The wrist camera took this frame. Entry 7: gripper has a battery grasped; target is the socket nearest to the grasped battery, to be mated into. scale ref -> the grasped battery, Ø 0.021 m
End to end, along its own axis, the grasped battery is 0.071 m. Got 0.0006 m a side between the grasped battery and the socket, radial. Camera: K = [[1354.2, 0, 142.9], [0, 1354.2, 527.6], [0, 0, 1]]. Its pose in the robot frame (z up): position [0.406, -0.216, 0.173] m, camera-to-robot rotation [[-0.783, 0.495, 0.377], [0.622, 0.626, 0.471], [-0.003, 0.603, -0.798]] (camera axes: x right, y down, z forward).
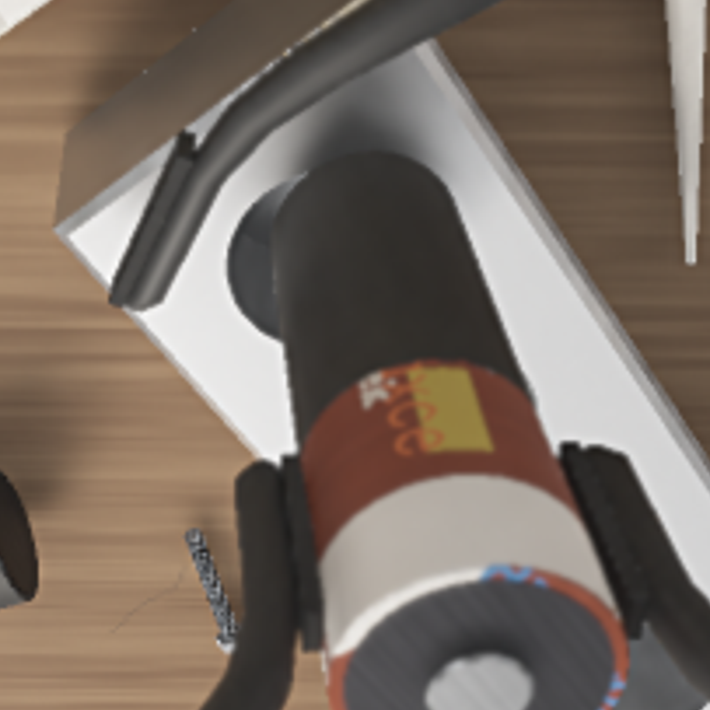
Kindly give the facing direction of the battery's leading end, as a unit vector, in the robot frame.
[-0.02, 0.00, -1.00]
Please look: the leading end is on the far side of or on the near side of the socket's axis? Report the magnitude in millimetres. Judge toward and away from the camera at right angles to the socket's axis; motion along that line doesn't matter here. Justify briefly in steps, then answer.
Leading end at (364, 240), socket at (322, 263)
Gap along the axis ≈ 2.2 mm
Pushed straight in, it lands at (361, 231)
Its miss has a component of 19.9 px to the near side
Scale that way ≈ 8.0 px/mm
Offset = 19.9 / 8.0 = 2.5 mm
=> near side, 2.5 mm
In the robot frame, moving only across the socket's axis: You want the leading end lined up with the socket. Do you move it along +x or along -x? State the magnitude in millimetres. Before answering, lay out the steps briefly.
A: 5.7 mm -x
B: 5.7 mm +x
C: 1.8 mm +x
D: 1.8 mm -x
Move right ≈ -5.1 mm, along [-0.94, 0.35, 0.00]
Move to the far side ≈ 2.5 mm, along [0.35, 0.94, 0.00]
x: -5.1 × -0.94 + 2.5 × 0.35 = 5.7 mm
=> B
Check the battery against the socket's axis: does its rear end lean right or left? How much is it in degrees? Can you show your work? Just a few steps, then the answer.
Leading end at (364, 240)
50 mm back along its center line: (433, 511)
If it were straight, that would be at (442, 505)
The difference has a component of 9.9 px left
At about 12.5 px/mm, that's 9.9 / 12.5 = 0.8 mm
Its rear end leans asin(0.8 / 50) = 1° that way, so its leading end points right
=> left, 1 degree
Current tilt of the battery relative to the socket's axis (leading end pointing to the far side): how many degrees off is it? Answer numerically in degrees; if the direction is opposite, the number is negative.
0
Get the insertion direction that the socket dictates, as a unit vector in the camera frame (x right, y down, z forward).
[0.00, -0.60, 0.80]
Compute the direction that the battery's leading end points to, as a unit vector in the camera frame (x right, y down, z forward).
[0.02, -0.61, 0.79]
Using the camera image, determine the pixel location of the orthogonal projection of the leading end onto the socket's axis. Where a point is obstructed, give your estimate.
(324, 272)
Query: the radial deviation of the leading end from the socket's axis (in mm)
5.7 mm
